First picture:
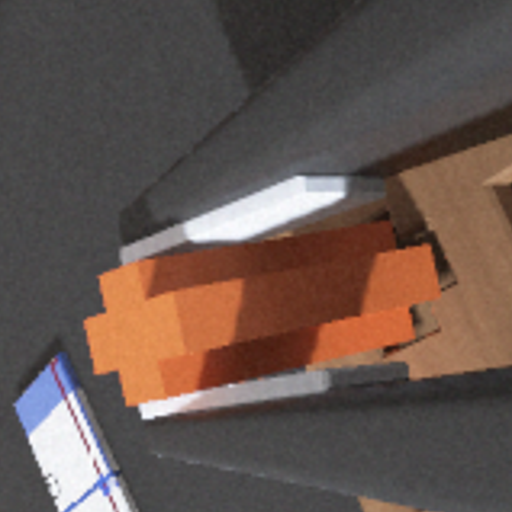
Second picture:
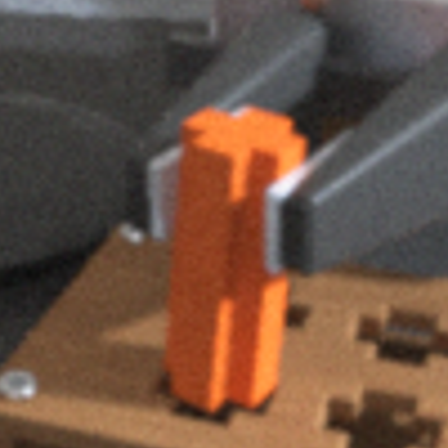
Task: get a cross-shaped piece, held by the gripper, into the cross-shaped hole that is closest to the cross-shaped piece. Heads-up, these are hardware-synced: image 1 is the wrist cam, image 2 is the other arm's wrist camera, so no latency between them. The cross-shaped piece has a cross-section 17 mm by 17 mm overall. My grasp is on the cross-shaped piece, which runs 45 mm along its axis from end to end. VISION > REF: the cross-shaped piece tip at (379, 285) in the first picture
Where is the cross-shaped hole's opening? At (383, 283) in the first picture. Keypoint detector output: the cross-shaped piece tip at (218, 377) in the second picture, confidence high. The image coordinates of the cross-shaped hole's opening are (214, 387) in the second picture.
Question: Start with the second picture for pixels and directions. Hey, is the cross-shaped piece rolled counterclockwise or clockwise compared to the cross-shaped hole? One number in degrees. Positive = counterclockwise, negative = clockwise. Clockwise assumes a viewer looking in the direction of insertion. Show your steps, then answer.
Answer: Across its tip, its midline runs from (175, 358) to (263, 396)
Matched to the cross-shaped hole, that would run from (170, 365) to (268, 389)
So it's rolled about 15° clockwise
Final answer: -15
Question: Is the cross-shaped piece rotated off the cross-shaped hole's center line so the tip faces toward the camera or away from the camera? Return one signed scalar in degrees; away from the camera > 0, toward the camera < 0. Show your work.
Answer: If it were straight, the cross-shaped piece would be seen about 56° from end-on
It's seen about 55° from end-on
Its back end leans 56 - 55 = 1° toward the camera, so its tip points away from the camera
Final answer: 1
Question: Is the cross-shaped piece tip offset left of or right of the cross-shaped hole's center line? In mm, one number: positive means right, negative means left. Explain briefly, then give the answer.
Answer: Tip at (218, 377), cross-shaped hole at (214, 387)
Gap along the axis ≈ 1.7 mm
Pushed straight in, it lands at (218, 386)
Its miss has a component of 3.3 px right
Scale that way ≈ 6.01 px/mm
Offset = 3.3 / 6.01 = 0.5 mm
Final answer: 0.5
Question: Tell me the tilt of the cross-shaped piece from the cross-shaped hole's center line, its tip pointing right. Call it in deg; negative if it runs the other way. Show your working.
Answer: Tip at (218, 377)
30 mm back along its center line: (234, 218)
If it were straight, that would be at (225, 214)
The difference has a component of 8.9 px right
At about 6.36 px/mm, that's 8.9 / 6.36 = 1.4 mm
Its back end leans asin(1.4 / 30) = 3° that way, so its tip points left
Final answer: -3
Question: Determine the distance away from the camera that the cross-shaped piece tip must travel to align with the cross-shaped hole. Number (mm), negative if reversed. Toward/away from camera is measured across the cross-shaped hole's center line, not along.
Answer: -0.4
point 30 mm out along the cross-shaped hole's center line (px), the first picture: (225, 303)
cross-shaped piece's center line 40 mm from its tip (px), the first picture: (162, 329)
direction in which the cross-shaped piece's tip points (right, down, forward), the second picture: [-0.07, 0.92, 0.38]
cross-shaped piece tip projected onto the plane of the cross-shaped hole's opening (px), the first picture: (387, 284)
